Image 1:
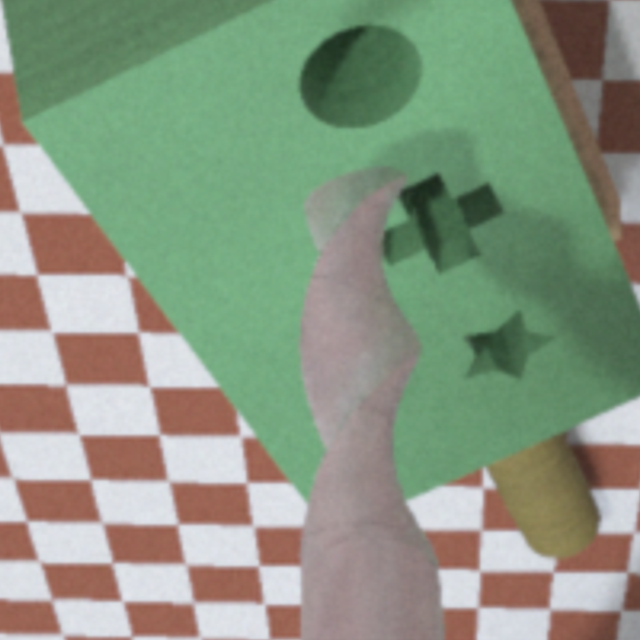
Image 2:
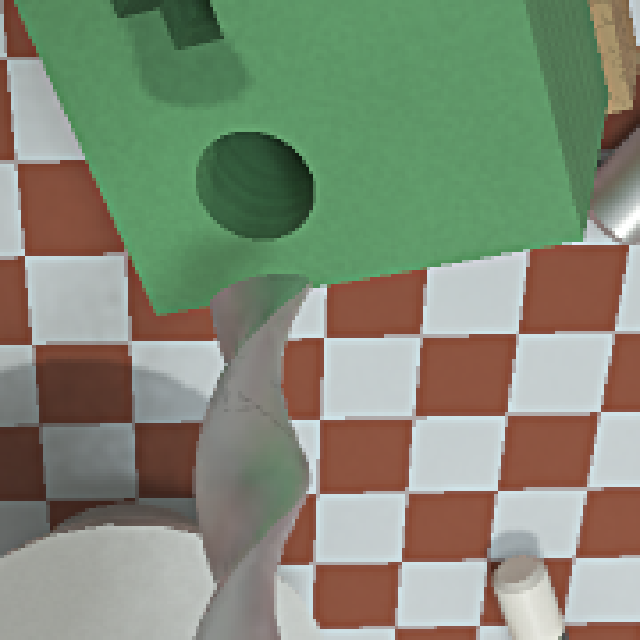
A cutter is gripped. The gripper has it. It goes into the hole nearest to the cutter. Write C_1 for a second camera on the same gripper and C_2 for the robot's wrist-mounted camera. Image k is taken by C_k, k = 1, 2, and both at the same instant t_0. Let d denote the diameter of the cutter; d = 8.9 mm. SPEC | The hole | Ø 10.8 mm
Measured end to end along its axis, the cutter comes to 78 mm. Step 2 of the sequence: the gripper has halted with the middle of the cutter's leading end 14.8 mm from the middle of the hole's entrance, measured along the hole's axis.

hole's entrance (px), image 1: (361, 77)
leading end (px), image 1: (354, 192)
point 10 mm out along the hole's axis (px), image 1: (388, 150)
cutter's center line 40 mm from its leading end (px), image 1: (368, 547)
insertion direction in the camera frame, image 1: [-0.24, -0.73, 0.64]
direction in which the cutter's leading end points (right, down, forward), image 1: [-0.05, -0.67, 0.74]
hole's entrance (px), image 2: (254, 186)
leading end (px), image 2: (260, 294)
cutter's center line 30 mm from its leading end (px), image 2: (248, 584)
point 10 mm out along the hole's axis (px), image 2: (228, 251)
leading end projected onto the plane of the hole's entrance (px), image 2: (298, 195)
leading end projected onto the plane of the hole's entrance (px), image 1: (316, 81)
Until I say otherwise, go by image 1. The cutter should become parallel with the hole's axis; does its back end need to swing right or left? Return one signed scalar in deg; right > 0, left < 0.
9.3
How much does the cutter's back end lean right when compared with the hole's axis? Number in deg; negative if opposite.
-9.3
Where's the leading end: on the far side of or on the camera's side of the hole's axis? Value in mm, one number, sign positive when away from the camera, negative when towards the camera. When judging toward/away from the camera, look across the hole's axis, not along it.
-1
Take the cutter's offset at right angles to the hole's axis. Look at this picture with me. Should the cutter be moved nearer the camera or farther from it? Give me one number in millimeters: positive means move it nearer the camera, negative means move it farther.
-1 mm
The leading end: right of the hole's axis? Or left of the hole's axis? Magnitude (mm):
left, 4 mm
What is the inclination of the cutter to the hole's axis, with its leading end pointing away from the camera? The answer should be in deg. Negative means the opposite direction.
9.0
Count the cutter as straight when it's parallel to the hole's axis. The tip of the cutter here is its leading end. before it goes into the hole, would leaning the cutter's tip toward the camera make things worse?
no
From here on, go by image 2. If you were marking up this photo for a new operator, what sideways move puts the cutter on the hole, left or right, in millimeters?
Left, 4 mm
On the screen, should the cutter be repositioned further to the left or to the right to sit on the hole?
It should be repositioned further to the left.
